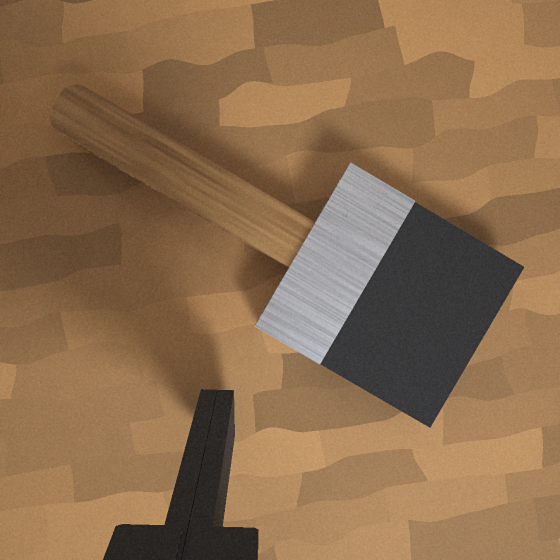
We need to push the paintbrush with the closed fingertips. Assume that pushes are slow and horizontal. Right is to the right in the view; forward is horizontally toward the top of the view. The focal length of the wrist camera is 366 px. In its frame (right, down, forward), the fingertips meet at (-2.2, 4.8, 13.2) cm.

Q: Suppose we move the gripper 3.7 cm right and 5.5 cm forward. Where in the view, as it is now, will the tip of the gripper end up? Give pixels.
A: (322, 260)

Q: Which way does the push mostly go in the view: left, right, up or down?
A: up

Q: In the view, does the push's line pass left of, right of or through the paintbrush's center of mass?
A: Through it

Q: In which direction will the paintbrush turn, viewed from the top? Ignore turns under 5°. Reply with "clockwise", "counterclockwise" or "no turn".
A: no turn

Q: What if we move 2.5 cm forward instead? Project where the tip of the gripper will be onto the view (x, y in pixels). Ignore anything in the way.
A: (217, 342)
